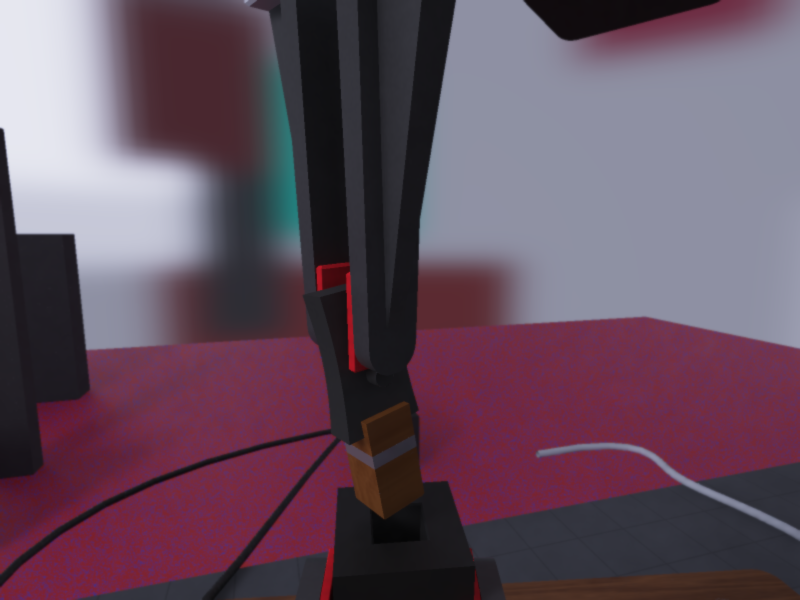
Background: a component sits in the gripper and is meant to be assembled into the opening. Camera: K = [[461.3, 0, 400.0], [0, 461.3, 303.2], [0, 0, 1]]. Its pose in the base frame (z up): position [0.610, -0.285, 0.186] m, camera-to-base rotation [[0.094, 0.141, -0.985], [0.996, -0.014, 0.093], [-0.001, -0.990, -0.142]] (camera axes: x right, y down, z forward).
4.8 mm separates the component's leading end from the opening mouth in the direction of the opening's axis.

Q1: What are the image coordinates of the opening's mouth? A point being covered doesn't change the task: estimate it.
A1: (398, 522)
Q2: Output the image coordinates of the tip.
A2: (390, 497)
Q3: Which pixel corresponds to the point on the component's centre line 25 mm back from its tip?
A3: (366, 372)
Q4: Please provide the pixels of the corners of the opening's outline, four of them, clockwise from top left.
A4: (371, 506), (420, 503), (427, 538), (373, 542)
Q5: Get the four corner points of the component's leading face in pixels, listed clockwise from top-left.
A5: (358, 499), (394, 477), (423, 495), (384, 519)
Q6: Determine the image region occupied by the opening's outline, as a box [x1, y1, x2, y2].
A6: [371, 503, 427, 542]
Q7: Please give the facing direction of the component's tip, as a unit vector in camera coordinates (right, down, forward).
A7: [0.16, 0.97, 0.20]
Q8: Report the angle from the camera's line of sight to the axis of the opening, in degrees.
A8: 51°
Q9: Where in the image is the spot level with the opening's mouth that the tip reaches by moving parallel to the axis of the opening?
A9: (390, 519)
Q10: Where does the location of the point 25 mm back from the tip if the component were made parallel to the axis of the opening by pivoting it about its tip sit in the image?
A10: (388, 372)
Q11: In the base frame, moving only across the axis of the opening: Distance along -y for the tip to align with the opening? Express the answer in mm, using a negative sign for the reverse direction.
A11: -1
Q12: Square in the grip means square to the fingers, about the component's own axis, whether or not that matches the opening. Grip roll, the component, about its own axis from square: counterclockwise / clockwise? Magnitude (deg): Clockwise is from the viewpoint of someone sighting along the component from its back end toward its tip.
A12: clockwise, 2°
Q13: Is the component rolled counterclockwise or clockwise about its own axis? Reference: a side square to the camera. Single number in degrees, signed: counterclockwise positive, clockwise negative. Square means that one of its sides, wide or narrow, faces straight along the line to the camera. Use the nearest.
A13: 30
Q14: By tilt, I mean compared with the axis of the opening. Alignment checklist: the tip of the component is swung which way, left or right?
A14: right
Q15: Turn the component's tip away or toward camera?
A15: away
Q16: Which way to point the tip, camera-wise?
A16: Away from the camera.
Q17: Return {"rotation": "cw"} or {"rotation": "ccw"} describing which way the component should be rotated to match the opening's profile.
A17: {"rotation": "cw"}
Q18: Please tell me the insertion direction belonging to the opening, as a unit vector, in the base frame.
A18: [-0.09, 0.01, -1.00]
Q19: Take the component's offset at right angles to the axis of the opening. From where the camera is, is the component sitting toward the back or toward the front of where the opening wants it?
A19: back
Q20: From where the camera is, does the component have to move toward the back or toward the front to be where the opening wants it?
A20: front
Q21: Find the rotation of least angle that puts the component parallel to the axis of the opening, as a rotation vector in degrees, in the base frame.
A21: [-9, 2, 1]
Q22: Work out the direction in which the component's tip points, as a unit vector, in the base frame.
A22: [-0.05, 0.16, -0.99]
